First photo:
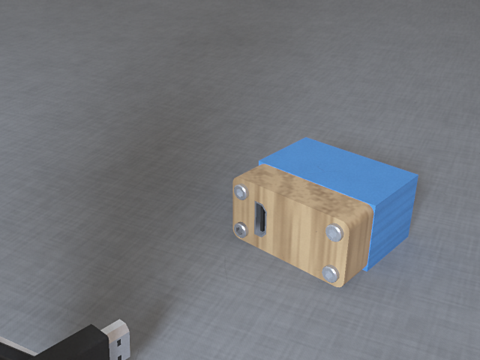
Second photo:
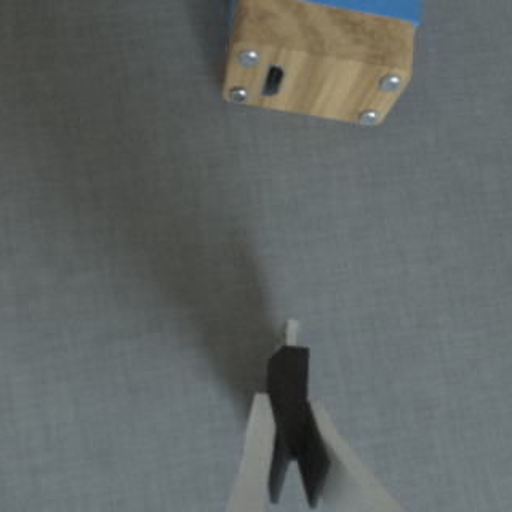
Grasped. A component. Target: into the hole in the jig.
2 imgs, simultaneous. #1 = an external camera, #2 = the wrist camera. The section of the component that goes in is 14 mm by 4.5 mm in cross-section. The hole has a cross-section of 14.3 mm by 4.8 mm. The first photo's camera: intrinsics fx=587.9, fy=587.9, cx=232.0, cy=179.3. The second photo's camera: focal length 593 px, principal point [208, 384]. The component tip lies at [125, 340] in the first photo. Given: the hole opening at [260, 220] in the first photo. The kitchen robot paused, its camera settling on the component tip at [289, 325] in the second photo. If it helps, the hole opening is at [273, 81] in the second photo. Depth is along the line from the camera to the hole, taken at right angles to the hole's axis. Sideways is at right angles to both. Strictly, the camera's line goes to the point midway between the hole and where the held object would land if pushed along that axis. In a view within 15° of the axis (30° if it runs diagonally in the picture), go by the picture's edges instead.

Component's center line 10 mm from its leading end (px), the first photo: [99, 356]
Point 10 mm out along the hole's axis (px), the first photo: [244, 230]
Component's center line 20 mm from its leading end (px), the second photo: [285, 389]
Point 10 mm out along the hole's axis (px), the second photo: [270, 110]
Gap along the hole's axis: 79.3 mm
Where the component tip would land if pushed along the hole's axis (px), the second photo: [310, 91]
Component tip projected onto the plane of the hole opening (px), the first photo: [285, 234]
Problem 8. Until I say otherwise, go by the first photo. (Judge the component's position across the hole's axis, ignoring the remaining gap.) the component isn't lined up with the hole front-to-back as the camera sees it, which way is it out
forward, toward the camera
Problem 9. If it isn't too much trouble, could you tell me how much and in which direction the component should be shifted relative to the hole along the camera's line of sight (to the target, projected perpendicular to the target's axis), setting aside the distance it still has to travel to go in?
7.9 mm away from the camera
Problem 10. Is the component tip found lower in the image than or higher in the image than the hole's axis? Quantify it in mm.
Lower, 10.1 mm
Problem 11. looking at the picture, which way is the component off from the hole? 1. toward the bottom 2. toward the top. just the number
1
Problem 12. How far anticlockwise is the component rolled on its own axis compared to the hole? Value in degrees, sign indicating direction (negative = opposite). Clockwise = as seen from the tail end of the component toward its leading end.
-1
